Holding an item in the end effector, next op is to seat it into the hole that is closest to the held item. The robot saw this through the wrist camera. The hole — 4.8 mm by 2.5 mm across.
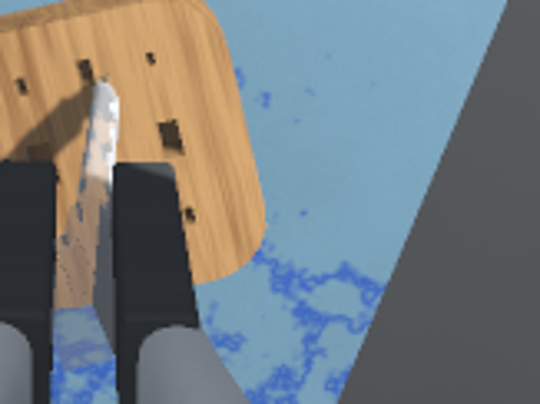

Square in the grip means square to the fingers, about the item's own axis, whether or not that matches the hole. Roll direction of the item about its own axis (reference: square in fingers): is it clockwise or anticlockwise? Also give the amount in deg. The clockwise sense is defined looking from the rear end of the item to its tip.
Unclear from this view: probably between 7 degrees anticlockwise and 40 degrees anticlockwise. I'd look again from closer, or from another side.
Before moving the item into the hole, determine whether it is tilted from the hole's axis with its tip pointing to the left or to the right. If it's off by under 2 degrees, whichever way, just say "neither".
right
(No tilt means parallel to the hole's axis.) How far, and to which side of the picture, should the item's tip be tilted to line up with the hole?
4° to the left
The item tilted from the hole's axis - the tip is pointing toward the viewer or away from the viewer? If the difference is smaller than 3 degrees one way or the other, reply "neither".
neither
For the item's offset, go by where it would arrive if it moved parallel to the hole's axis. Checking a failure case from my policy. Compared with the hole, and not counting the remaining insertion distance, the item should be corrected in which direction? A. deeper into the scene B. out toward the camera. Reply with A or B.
B
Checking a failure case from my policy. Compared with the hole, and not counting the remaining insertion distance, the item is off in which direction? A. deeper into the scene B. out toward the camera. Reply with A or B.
A
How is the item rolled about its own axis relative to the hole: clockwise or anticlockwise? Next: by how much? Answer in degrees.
Can't tell exactly from this view: somewhere between 3 degrees anticlockwise and 36 degrees anticlockwise. A closer look or another angle would help.
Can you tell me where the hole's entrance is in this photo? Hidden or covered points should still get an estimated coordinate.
(85, 73)
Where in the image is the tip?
(108, 87)
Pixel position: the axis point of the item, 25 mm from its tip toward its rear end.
(98, 166)
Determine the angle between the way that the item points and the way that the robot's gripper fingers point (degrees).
5 degrees
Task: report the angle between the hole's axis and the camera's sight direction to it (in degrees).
26 degrees
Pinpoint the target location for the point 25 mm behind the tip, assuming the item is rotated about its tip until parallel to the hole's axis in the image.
(112, 170)
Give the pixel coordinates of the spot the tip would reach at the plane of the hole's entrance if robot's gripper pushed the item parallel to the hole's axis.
(107, 79)
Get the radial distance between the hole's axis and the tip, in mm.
3.8 mm
